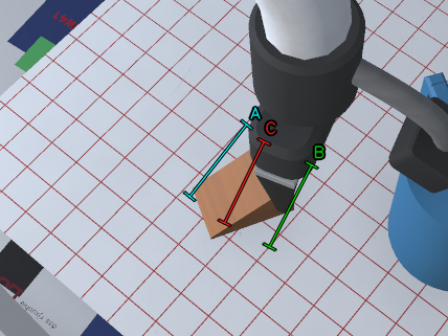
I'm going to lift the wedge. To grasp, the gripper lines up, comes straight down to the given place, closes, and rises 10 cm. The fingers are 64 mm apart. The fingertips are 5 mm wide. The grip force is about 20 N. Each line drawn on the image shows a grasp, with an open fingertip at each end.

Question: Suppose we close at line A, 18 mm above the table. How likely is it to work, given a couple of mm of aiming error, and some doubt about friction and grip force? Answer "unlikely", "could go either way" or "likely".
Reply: unlikely
